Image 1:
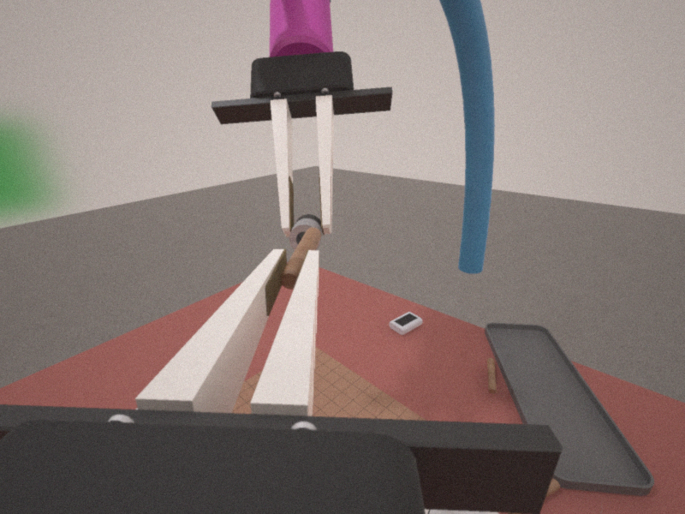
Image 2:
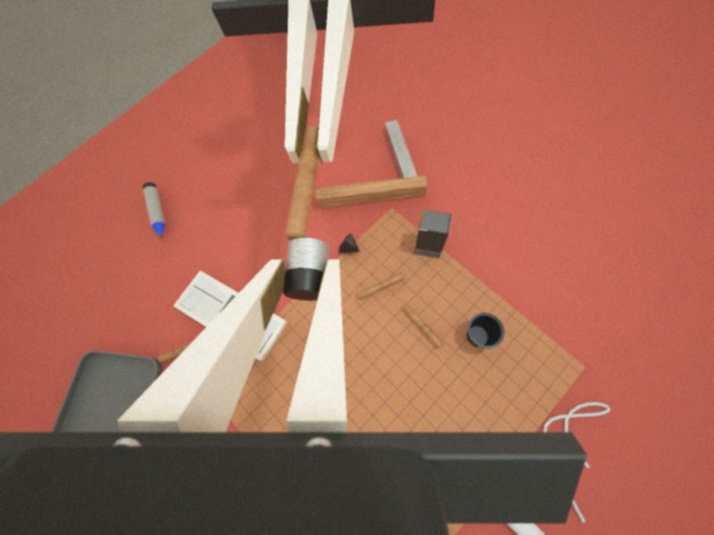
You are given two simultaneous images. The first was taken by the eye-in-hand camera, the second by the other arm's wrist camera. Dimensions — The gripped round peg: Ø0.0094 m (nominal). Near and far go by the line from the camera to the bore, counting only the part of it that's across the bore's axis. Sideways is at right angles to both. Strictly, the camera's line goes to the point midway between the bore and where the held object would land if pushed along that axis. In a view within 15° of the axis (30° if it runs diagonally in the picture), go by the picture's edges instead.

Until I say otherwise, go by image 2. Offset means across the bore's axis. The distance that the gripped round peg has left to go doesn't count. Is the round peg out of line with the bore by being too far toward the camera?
Yes
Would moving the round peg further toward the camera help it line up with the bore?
No
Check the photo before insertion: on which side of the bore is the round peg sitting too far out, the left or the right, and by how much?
The left, 6.6 mm
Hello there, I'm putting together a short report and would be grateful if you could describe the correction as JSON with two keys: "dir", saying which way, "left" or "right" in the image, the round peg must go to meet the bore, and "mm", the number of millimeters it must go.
{"dir": "right", "mm": 6.6}
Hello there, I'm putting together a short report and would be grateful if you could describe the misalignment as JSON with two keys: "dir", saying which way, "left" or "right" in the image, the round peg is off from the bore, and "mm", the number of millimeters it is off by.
{"dir": "left", "mm": 6.6}
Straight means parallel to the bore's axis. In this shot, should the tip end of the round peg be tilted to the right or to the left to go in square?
It should be tilted to the right.
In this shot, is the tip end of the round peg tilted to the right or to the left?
It's tilted to the left.
